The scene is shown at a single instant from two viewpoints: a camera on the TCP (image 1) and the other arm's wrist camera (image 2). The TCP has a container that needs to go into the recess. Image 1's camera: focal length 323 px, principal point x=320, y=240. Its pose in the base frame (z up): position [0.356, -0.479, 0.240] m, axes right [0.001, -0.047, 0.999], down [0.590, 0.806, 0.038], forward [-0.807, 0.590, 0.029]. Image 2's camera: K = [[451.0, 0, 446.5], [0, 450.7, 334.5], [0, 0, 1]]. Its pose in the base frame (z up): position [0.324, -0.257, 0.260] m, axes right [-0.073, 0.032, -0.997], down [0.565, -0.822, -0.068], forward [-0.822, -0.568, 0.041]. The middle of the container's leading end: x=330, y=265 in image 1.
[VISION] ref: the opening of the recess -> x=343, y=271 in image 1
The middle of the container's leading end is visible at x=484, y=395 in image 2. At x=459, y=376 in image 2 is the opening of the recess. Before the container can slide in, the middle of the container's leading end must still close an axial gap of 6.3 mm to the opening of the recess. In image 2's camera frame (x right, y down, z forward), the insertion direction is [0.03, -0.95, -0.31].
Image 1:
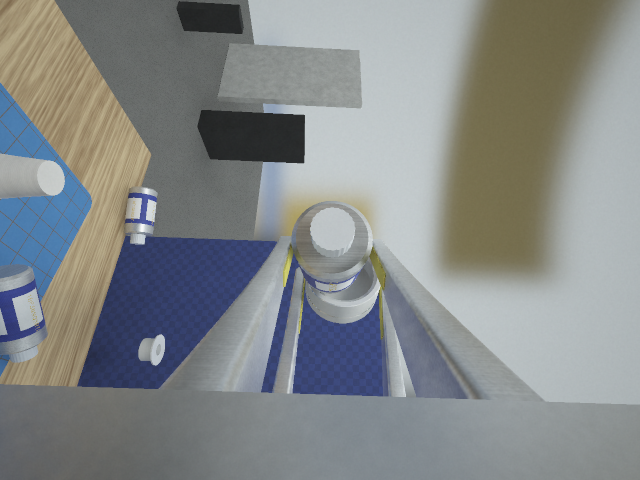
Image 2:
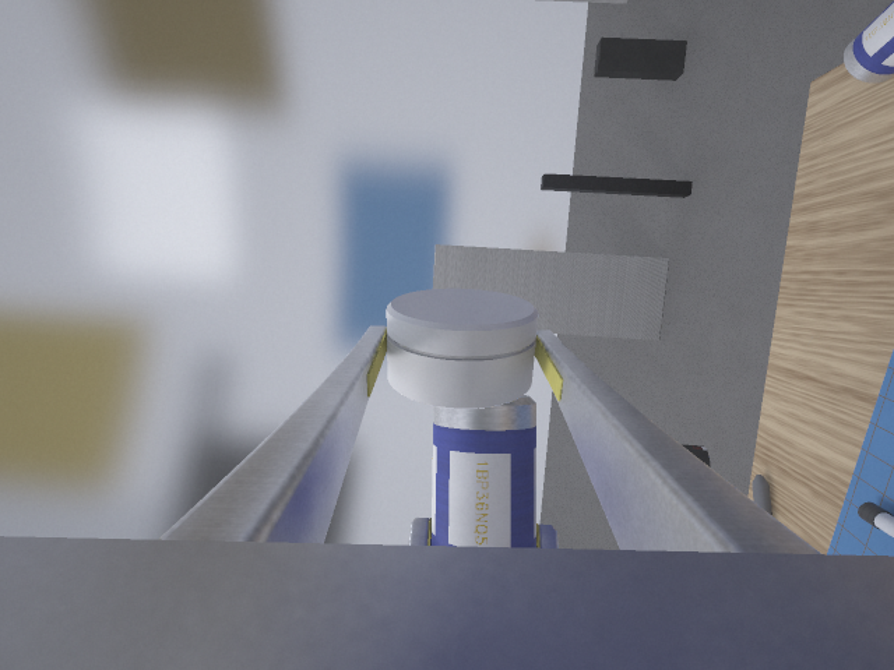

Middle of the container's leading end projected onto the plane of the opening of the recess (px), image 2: x=485, y=377

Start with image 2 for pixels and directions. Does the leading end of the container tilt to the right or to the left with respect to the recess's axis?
Left
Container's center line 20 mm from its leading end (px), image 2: x=484, y=457

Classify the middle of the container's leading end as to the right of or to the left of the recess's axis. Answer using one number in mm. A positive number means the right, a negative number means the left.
+8.4

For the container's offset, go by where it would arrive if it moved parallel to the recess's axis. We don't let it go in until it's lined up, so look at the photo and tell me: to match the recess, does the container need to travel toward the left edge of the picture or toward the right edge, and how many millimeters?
Toward the left edge, 8.4 mm
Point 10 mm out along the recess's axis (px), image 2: x=458, y=403
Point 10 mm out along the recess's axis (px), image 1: x=345, y=262
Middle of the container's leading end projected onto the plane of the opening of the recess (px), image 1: x=329, y=271
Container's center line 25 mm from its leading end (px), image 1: x=330, y=256

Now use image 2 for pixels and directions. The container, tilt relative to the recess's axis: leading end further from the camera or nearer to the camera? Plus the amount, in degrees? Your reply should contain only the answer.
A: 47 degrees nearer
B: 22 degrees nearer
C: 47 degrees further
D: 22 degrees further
D

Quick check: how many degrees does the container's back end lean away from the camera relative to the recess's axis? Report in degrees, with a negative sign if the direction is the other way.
-22
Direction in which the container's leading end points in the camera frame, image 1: [0.02, 0.26, 0.96]

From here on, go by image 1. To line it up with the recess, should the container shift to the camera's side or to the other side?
the other side

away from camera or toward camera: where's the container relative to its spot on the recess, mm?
toward camera, 1.1 mm
